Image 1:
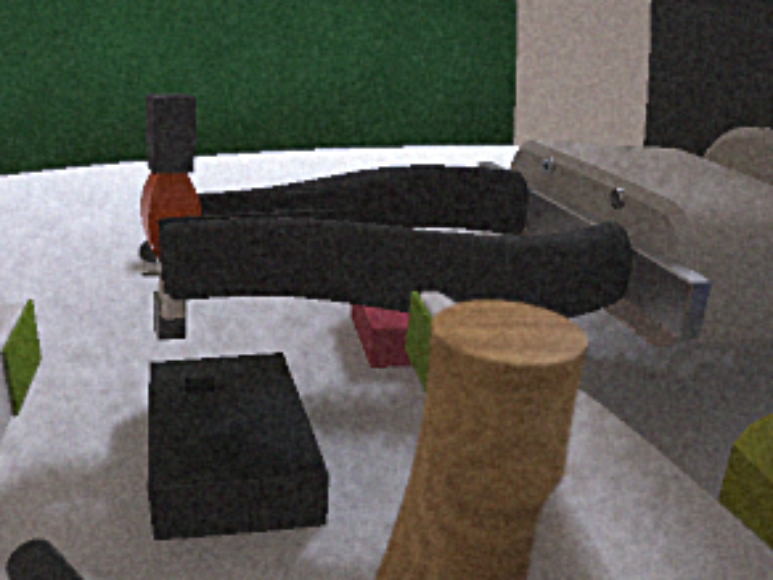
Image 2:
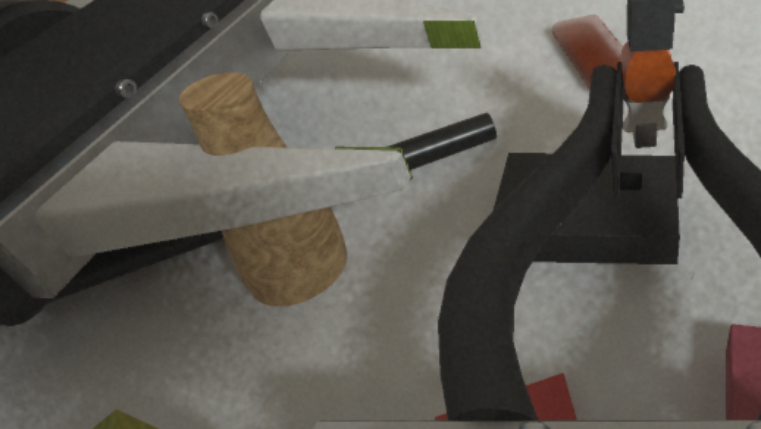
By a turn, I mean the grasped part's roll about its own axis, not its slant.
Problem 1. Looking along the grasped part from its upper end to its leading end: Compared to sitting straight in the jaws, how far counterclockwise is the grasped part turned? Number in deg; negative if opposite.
8.3

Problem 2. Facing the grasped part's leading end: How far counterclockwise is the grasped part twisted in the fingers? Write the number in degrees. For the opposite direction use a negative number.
-8.3
